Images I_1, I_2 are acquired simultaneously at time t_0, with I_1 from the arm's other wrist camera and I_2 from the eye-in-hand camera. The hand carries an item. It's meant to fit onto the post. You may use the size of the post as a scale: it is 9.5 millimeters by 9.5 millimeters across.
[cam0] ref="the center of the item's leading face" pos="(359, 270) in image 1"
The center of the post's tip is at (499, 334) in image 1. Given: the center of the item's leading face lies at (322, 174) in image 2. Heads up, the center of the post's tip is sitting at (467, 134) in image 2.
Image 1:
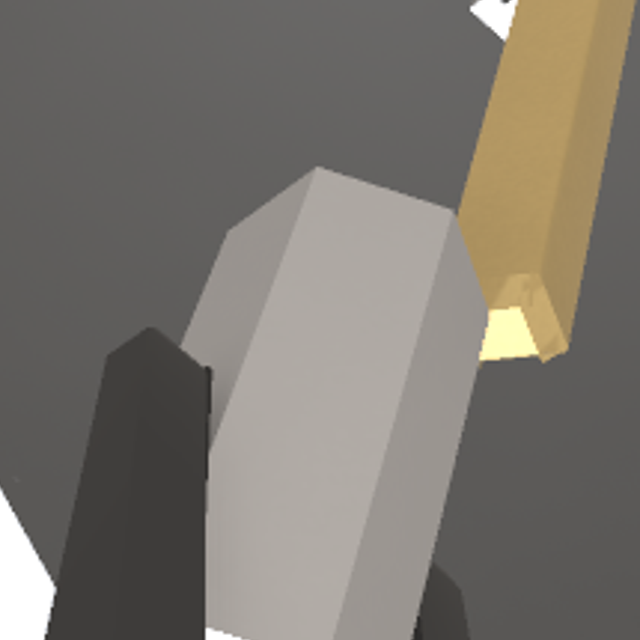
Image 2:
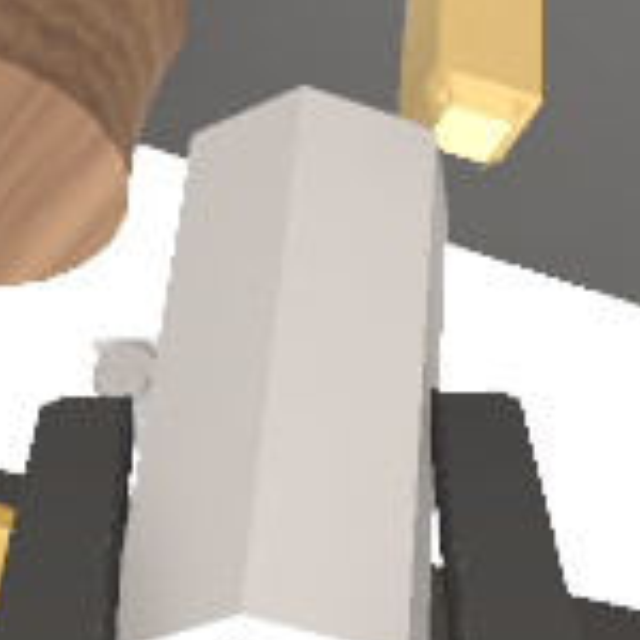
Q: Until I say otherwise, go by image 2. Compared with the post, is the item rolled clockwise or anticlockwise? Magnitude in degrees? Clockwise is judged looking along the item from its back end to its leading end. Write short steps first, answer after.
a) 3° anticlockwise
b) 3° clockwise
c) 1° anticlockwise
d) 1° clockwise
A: Across its leading end, its midline runs from (200, 135) to (440, 212)
Matched to the post, that would run from (198, 138) to (442, 209)
So it's rolled about 3° clockwise
=> b

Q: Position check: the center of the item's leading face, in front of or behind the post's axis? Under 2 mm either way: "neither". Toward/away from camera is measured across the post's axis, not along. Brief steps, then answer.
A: Image 2: leading end at (322, 174), post at (467, 134)
Image 1: leading end at (359, 270), post at (499, 334)
Let g be the gap along the axis, d the offset away from image 2's camera, and s the offset to the right in image 2
s ≈ -11.9 mm
In image 2 it looks 3.9 mm out along the axis: 0.77 g + 0.64 d + 0.03 s = 3.9
In image 1 it looks -12.8 mm across the axis (right is positive): -0.7 d + 0.72 s = -12.8
Solving: g = 0.5 mm, d = 6.0 mm
=> behind
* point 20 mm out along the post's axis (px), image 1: (457, 511)
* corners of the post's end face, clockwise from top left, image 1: (443, 306), (528, 296), (554, 362), (470, 370)
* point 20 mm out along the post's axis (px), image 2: (459, 338)
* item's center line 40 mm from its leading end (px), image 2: (276, 616)
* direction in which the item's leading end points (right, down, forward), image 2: [0.07, -0.73, 0.68]
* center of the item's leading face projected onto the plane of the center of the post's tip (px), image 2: (322, 171)
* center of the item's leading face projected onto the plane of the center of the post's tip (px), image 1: (360, 267)

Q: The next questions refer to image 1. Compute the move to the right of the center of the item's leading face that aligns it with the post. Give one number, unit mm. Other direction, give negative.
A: 13.0

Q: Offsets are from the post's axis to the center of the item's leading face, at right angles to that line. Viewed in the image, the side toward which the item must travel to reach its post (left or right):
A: Right
